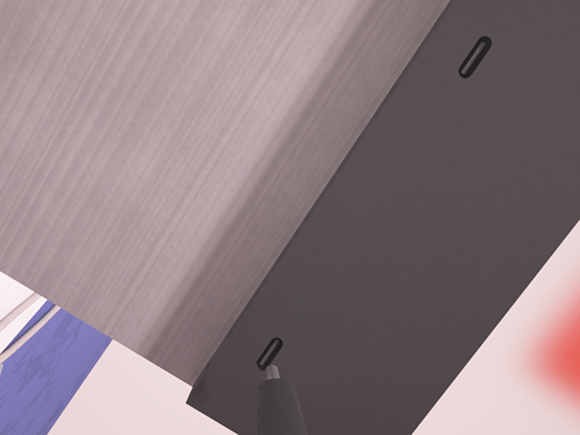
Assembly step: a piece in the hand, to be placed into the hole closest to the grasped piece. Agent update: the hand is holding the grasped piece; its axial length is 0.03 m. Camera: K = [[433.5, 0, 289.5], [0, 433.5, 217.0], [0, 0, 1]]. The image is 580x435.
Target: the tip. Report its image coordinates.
(271, 383)
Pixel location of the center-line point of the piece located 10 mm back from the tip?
(277, 415)
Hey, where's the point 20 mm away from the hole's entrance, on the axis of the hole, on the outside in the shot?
(261, 410)
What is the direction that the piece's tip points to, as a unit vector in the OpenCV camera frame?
[-0.15, -0.19, 0.97]
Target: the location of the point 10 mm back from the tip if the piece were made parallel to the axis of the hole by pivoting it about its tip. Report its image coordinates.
(268, 413)
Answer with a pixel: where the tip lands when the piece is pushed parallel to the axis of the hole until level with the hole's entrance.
(273, 366)
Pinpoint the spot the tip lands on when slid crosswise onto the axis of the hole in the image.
(266, 370)
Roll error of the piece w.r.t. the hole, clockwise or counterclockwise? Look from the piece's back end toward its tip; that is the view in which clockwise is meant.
Counterclockwise
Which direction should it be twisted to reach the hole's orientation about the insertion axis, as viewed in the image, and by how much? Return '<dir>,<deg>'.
clockwise,34
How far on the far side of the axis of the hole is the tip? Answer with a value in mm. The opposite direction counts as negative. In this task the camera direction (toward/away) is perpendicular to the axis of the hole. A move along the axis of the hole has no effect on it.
2.5
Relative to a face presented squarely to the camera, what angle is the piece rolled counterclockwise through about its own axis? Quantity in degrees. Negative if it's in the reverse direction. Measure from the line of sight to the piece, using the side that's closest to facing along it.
-8
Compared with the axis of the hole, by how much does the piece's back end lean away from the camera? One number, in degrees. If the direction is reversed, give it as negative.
1
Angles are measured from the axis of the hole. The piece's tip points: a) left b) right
a
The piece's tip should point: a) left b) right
b
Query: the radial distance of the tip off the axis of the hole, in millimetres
2.8 mm
